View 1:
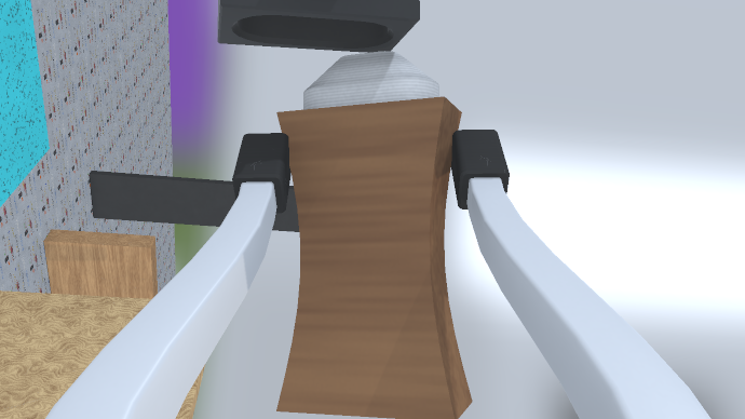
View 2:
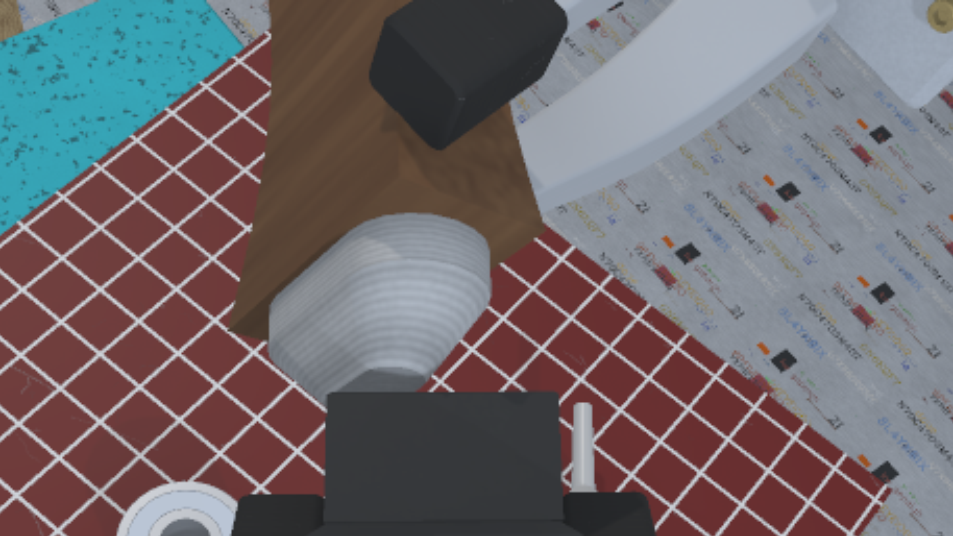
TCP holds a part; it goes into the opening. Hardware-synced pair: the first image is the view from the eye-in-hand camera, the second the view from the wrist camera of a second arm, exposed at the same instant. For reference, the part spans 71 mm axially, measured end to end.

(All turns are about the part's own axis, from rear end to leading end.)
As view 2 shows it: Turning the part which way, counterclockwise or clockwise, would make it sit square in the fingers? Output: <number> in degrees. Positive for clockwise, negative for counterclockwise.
-19.4

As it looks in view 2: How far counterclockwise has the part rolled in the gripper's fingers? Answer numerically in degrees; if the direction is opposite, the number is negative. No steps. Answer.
-19.4

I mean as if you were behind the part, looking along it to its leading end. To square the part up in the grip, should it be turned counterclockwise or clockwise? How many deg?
19.4 deg clockwise

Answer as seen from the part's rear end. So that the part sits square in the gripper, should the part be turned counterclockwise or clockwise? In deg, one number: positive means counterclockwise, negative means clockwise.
-19.4

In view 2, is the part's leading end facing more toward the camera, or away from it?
Toward
